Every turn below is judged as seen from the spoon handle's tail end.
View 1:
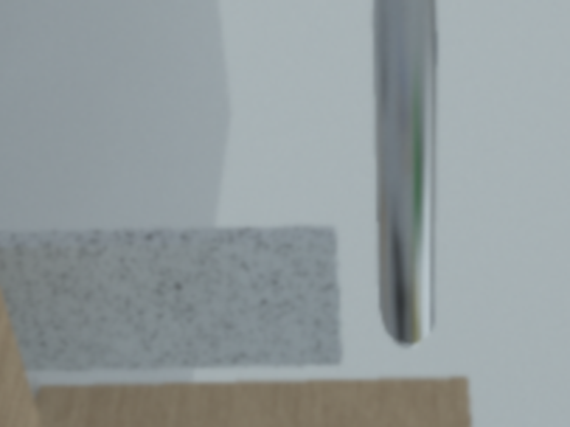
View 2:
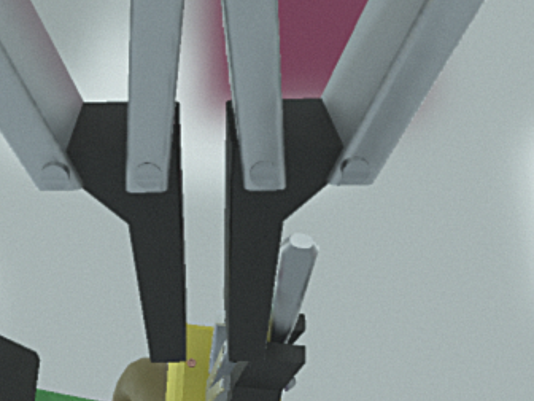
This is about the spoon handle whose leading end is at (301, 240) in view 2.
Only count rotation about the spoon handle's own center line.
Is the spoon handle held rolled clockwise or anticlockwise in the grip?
Anticlockwise
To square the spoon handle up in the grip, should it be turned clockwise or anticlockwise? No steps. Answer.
Clockwise
